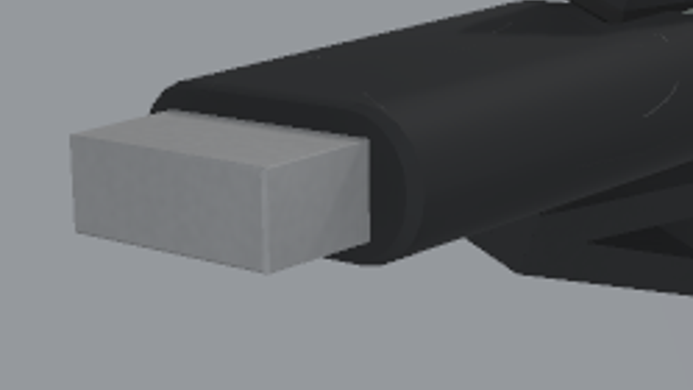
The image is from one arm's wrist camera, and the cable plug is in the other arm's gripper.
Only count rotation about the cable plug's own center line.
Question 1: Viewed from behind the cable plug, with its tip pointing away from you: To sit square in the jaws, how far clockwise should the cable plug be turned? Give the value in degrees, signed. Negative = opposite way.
-22.7
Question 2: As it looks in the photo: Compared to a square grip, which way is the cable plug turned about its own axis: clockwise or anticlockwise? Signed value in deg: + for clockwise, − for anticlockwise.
-22.7
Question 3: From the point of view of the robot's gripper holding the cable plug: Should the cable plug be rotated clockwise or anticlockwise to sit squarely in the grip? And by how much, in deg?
22.7° anticlockwise
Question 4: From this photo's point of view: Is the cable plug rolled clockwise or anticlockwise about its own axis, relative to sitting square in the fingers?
anticlockwise
